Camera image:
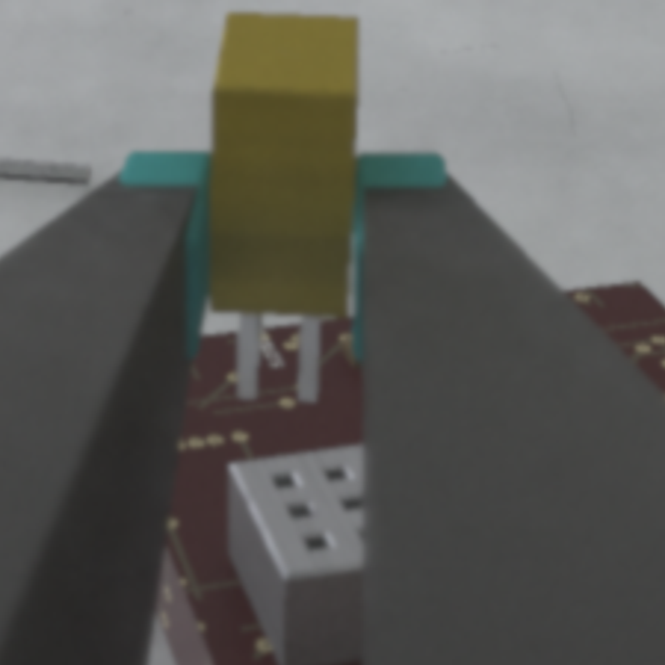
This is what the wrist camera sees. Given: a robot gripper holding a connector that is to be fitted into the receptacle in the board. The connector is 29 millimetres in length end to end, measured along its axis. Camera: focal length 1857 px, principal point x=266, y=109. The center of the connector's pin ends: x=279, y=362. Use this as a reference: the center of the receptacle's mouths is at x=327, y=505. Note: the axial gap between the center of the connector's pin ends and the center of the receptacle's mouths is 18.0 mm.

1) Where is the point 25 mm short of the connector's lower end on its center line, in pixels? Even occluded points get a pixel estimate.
x=287, y=97
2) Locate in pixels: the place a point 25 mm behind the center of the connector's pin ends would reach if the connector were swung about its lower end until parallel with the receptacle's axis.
x=284, y=91
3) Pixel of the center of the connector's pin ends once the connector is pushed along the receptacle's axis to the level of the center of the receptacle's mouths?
x=276, y=538
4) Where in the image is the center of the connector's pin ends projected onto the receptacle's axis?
x=332, y=332
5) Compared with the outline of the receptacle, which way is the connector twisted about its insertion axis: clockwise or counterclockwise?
It's twisted clockwise.
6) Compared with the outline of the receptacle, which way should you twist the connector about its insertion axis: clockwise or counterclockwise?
Twist it counterclockwise.
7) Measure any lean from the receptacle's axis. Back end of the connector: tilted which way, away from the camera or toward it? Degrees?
Toward the camera, 2.7°
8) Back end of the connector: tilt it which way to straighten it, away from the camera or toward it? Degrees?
Away from the camera, 2.7°
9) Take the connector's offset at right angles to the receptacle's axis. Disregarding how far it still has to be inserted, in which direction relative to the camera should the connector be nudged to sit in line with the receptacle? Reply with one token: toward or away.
away
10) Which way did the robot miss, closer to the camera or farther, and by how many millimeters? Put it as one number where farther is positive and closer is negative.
-6 mm
